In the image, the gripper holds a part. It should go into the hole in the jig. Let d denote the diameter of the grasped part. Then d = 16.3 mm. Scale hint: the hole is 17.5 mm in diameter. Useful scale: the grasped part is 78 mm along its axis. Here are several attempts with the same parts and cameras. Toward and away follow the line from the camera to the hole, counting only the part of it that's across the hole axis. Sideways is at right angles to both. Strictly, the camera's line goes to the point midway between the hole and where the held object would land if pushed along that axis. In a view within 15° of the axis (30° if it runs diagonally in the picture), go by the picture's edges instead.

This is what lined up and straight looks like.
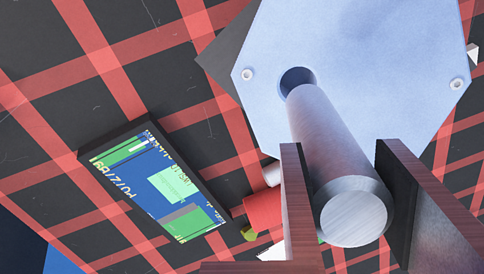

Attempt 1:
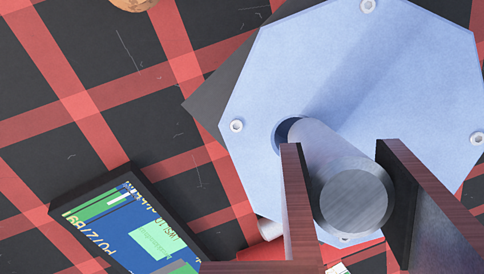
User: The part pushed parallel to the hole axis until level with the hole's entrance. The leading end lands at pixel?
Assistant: [307, 135]

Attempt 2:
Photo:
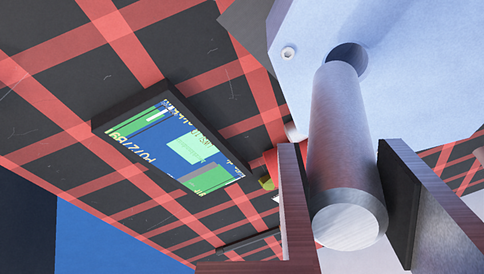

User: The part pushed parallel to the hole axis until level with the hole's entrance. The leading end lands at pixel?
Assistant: [329, 65]

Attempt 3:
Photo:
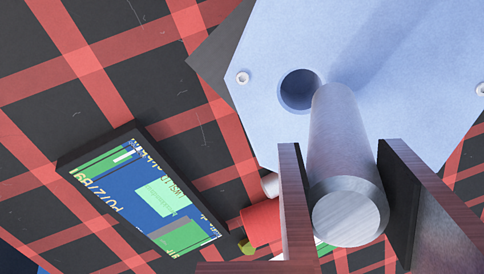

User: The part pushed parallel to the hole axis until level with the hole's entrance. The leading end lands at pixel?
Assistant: [329, 95]

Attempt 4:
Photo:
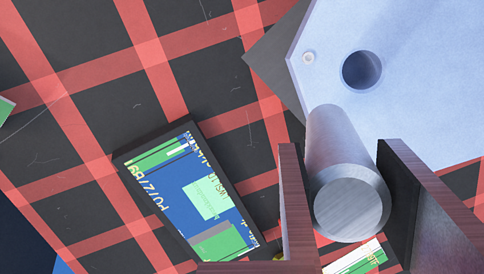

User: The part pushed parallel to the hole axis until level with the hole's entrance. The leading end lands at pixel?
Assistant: [318, 114]

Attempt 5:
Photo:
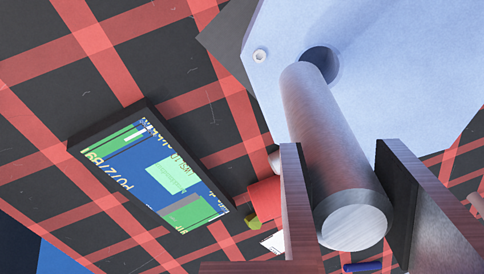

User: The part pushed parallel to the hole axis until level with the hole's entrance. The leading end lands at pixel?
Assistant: [296, 72]

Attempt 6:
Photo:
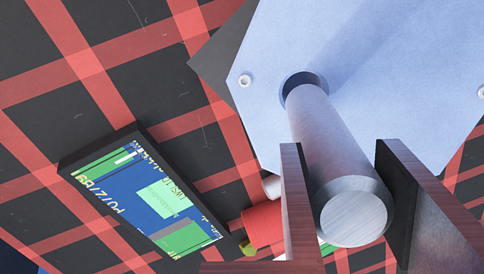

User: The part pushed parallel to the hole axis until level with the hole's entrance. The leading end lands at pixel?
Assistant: [303, 98]

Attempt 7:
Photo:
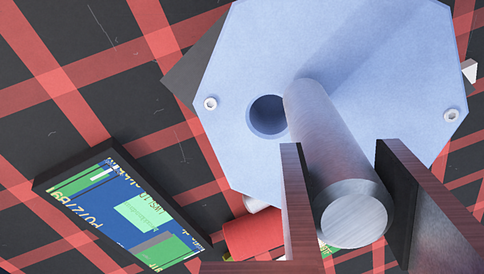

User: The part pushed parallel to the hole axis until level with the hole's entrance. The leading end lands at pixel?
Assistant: [302, 95]
